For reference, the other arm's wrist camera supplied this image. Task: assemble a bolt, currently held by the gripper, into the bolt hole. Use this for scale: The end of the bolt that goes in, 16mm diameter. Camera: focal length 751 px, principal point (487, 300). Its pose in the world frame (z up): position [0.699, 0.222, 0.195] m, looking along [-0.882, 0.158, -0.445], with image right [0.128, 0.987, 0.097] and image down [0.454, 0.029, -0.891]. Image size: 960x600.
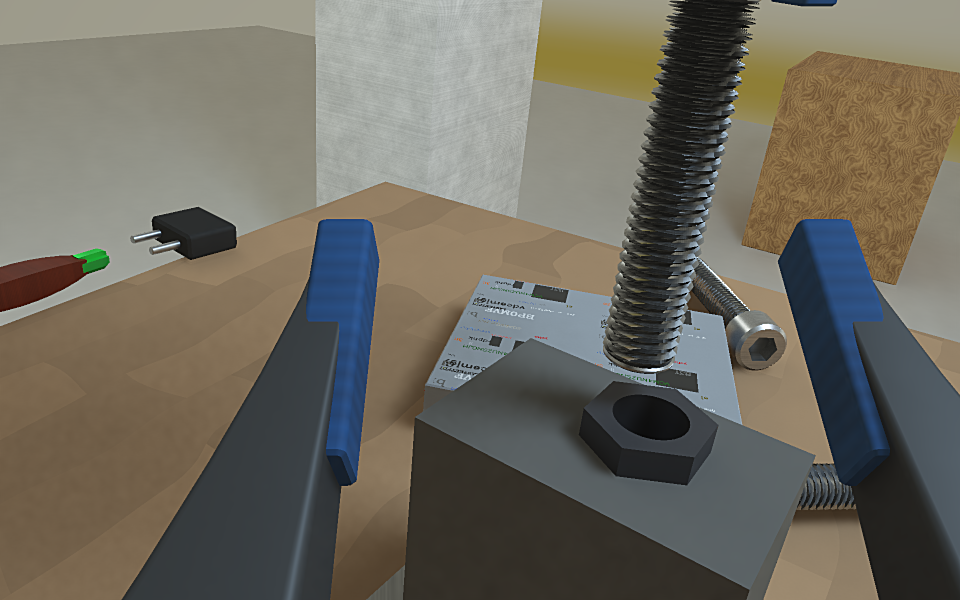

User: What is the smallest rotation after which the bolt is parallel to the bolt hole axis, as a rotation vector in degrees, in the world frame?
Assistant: [0, 0, 0]

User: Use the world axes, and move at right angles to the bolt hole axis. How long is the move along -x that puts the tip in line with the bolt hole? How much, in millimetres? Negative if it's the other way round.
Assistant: -9

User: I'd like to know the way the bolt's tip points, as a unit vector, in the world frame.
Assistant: [0.00, 0.00, -1.00]

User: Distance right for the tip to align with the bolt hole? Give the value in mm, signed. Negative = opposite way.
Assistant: +6

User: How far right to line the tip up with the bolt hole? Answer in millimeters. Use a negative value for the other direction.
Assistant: +6

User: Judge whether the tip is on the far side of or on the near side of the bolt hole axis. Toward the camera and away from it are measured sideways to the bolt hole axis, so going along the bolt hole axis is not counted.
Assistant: Far side

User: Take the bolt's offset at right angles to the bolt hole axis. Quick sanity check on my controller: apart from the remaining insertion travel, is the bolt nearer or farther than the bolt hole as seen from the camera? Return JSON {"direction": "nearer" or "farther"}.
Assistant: {"direction": "farther"}

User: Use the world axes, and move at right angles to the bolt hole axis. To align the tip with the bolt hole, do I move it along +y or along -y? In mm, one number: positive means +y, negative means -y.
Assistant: +2
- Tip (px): (637, 356)
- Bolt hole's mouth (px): (651, 416)
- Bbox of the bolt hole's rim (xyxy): [612, 394, 690, 440]
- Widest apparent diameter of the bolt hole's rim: 79 px
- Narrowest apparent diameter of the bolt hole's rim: 42 px
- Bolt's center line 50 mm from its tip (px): (687, 128)
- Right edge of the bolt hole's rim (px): (690, 426)
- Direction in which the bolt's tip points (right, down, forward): [-0.10, 0.89, 0.44]
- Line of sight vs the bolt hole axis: 57°
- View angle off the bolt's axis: 61°
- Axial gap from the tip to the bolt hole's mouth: 9 mm
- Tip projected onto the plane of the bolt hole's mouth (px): (629, 391)
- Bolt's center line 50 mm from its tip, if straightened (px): (687, 128)
